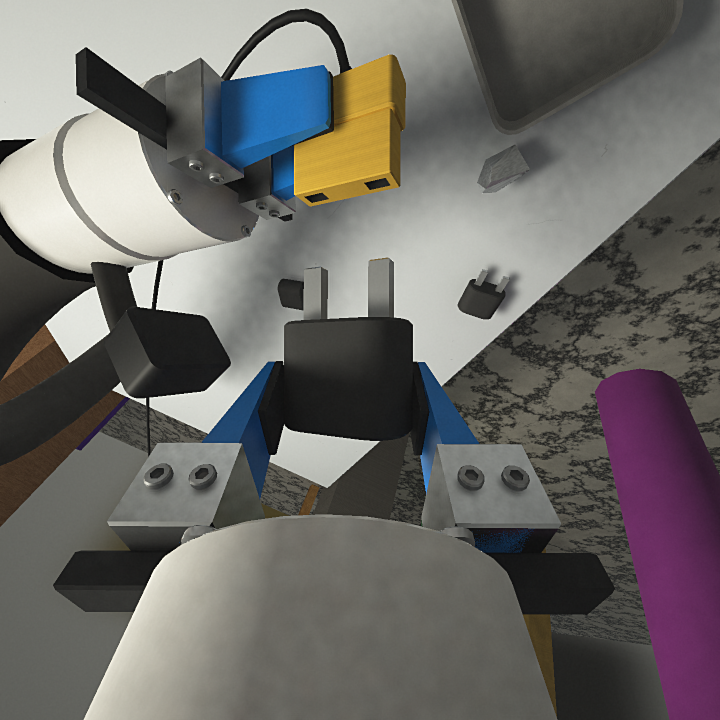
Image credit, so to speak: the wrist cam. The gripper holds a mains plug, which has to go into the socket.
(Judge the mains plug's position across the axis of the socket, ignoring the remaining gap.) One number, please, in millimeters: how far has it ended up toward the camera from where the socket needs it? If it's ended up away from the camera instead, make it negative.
+9.0 mm

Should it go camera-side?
No.

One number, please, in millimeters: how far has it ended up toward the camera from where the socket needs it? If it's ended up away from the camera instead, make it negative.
+9.0 mm
